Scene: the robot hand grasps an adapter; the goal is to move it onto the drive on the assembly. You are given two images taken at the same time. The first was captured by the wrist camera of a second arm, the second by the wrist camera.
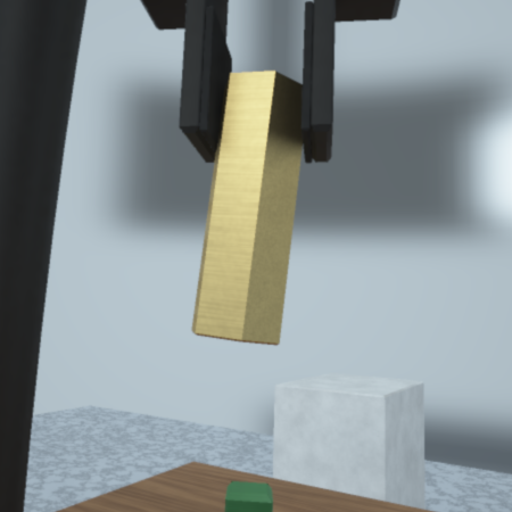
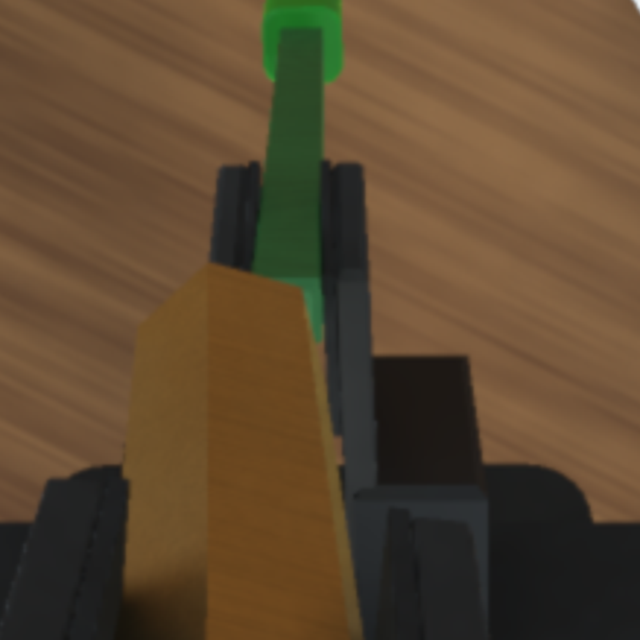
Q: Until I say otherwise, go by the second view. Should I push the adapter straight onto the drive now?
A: No. Swing the adapter's back end 5° left, pivoting on its leading end. Roll it 19° counterclockwise, as seen from its back end. Shift the adapter 4.3 mm right and 7.0 mm away from the camera. Then push it straight on.
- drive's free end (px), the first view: (249, 487)
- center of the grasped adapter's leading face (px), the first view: (233, 338)
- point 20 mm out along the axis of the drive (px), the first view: (255, 340)
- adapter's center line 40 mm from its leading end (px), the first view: (264, 96)
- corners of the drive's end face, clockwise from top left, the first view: (231, 480), (268, 482), (269, 494), (229, 492)
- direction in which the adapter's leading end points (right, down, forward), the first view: [-0.13, 0.98, -0.13]
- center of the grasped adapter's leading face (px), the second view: (231, 350)
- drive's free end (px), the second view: (286, 315)
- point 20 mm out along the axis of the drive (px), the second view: (279, 443)
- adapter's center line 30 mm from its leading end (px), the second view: (238, 626)
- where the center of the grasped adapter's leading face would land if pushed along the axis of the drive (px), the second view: (245, 236)
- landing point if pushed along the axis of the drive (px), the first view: (227, 470)
